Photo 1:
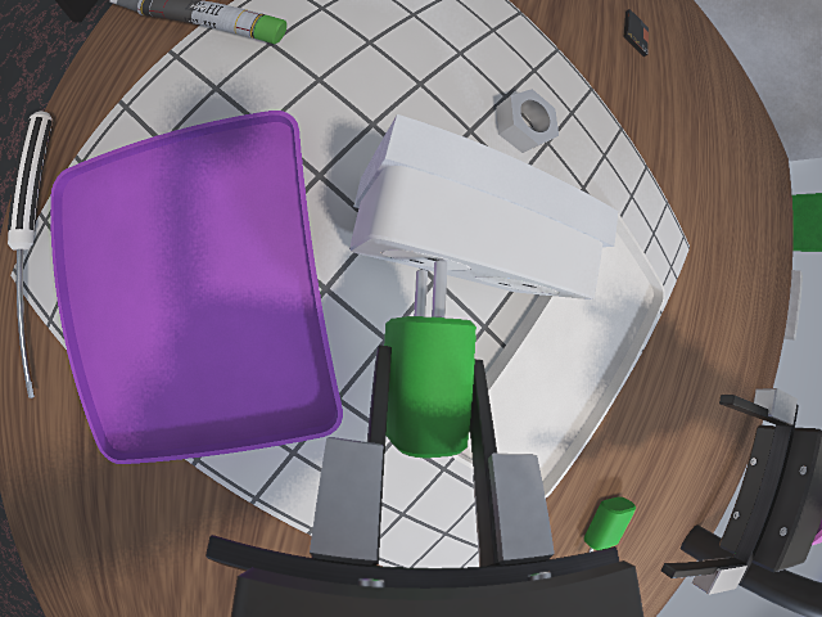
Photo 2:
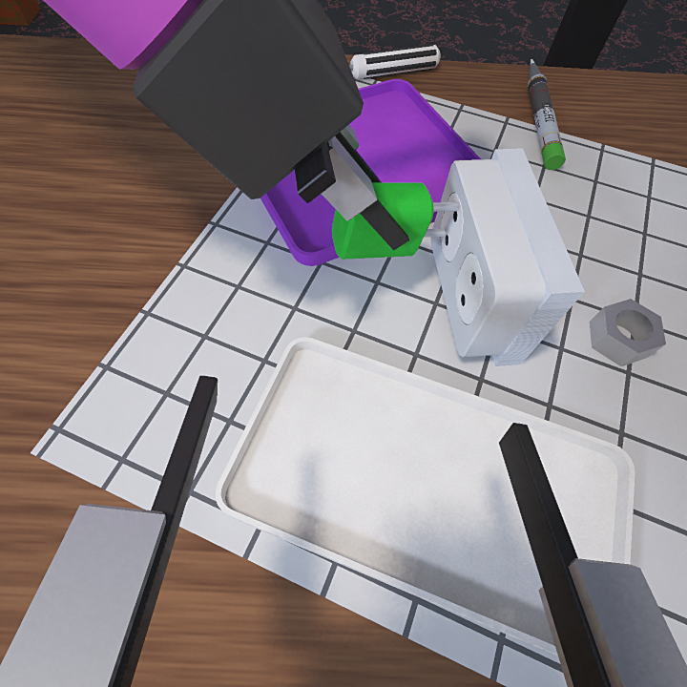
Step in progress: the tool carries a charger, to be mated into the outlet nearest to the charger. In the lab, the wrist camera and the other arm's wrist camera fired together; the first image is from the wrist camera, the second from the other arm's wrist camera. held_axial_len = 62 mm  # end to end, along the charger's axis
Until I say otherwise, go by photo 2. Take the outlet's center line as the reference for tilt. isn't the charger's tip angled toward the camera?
no
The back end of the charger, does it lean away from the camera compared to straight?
No
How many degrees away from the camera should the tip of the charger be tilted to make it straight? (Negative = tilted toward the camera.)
-11°
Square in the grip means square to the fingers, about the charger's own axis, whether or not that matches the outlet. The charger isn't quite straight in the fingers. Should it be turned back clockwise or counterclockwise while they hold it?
It should be turned back counterclockwise, 9 degrees.
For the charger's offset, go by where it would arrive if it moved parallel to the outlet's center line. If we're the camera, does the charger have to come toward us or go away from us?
away from us
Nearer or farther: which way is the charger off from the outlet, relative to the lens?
Nearer
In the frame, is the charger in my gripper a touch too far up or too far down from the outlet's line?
up
